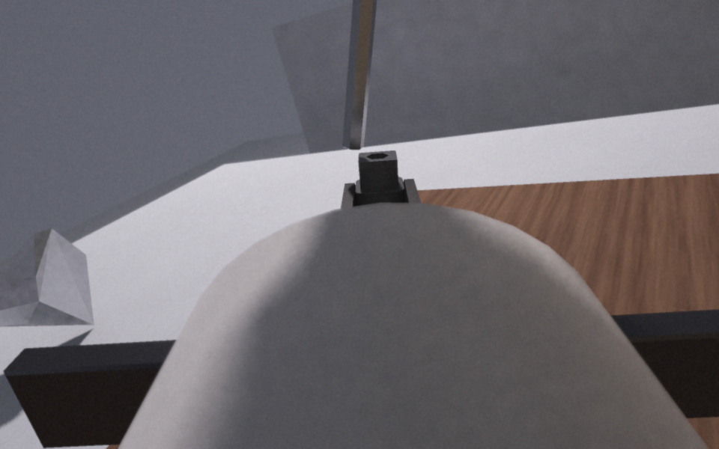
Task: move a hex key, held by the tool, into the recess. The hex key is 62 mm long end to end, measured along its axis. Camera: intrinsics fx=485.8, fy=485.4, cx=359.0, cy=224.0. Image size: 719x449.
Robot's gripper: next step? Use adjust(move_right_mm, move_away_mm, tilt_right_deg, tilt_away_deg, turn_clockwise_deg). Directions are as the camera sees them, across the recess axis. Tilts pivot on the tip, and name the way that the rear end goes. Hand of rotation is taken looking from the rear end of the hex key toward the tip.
adjust(6.4, -1.1, -9, 0, 12)
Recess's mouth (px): [377, 156]
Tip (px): [353, 147]
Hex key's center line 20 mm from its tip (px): [359, 71]
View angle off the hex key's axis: 75.9°
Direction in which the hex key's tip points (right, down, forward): [-0.08, 0.92, 0.39]
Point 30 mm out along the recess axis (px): [369, 37]
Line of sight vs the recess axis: 74.4°
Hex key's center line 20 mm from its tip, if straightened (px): [346, 71]
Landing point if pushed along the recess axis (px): [353, 156]
